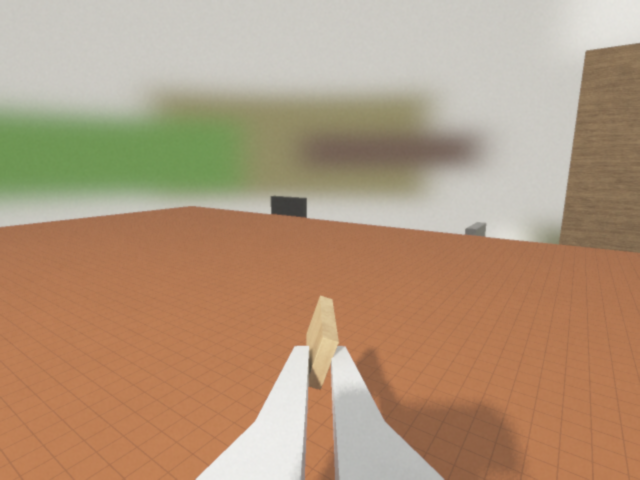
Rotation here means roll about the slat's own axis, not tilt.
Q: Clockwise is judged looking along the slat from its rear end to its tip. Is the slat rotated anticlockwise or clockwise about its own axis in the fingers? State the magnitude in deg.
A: 19° clockwise

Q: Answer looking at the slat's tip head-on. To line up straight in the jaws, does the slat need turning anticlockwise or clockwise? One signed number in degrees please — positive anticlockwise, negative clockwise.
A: -19

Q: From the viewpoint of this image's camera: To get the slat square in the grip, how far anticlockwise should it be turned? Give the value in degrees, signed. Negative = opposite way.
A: +19

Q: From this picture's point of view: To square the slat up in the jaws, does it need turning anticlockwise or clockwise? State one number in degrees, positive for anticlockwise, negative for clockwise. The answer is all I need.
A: +19
